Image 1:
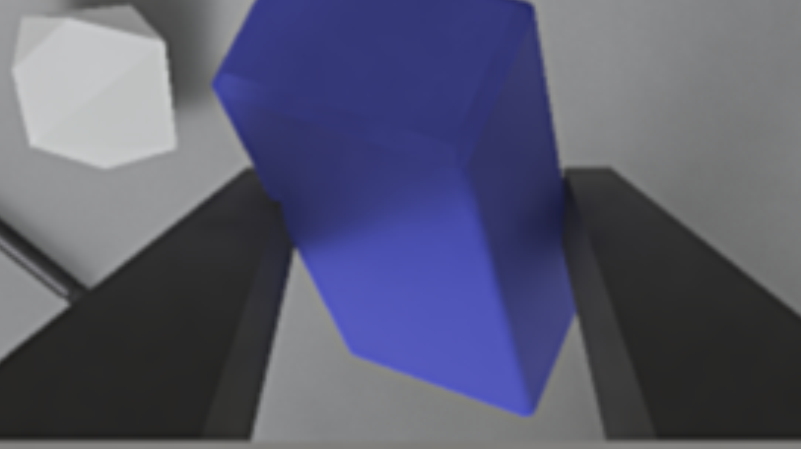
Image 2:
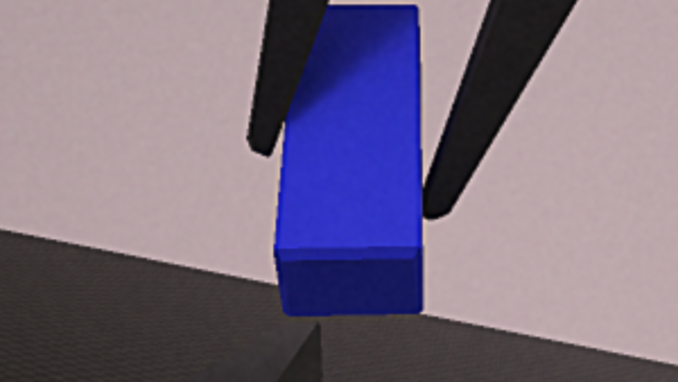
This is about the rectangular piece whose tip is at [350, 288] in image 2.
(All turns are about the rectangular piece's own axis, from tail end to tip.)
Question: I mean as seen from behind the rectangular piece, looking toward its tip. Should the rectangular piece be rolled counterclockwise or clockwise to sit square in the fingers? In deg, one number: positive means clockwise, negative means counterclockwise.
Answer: -23
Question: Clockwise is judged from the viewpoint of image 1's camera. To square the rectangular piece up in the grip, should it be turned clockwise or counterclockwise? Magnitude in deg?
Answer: 23° counterclockwise
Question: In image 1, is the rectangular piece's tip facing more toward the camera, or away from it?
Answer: away
